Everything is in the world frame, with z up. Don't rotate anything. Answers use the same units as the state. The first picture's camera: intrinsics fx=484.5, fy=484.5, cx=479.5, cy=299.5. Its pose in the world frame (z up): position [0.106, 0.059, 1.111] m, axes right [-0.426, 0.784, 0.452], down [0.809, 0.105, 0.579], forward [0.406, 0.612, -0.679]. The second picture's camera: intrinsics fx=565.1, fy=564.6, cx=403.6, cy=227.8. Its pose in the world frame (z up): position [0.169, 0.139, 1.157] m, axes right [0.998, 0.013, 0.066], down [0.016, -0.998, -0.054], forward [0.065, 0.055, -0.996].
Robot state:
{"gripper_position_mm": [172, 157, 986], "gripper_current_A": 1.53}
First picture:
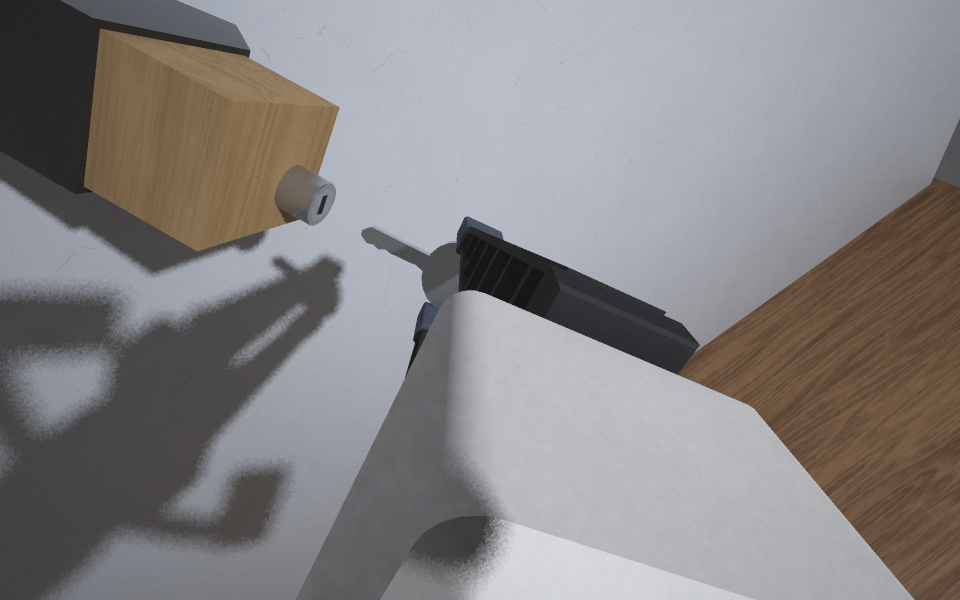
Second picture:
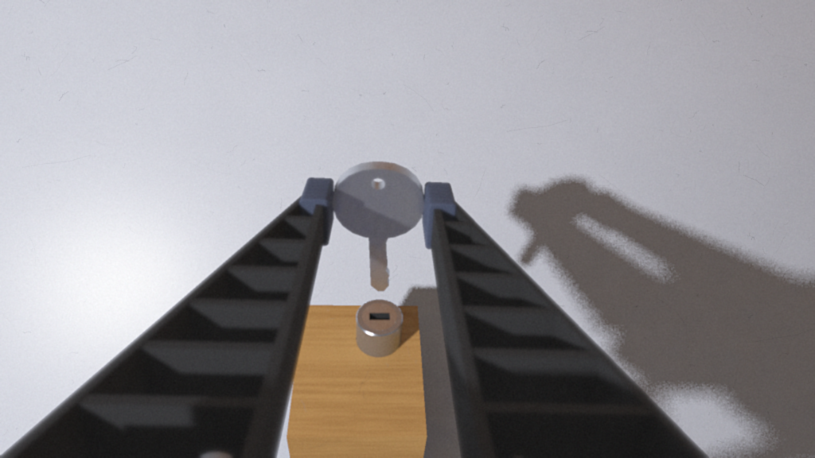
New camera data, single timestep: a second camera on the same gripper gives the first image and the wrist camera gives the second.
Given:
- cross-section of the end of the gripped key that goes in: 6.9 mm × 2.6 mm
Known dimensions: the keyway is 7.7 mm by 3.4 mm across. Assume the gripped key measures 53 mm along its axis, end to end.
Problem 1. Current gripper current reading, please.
1.53 A
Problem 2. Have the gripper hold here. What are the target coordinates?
[172, 157, 986]
